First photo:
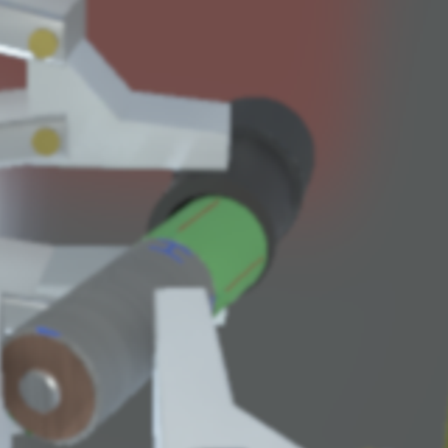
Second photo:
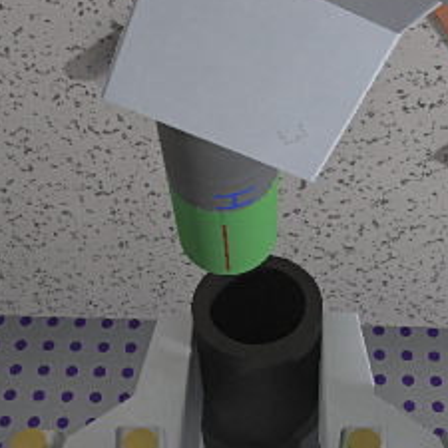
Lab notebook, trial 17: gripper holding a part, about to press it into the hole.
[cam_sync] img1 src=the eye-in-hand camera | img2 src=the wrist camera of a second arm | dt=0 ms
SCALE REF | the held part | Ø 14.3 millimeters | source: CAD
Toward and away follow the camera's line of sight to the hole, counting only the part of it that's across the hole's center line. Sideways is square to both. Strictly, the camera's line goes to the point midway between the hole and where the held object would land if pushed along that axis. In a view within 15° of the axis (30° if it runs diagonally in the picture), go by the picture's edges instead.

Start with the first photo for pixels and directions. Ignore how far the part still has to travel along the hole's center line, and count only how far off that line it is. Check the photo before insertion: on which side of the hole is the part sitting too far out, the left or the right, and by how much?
The right, 1.7 mm
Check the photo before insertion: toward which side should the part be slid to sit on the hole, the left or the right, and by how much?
The left, 1.7 mm
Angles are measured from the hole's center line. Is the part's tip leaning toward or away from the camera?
It's leaning toward the camera.
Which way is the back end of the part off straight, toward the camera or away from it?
Away from the camera, by 7°.
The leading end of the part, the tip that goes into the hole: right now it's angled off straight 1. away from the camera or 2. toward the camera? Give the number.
2
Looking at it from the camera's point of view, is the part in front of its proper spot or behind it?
front
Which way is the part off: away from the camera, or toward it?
toward
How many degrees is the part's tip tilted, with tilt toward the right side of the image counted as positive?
12°
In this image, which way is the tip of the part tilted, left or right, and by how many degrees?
Right, 12 degrees
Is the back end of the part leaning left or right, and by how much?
Left, 12°
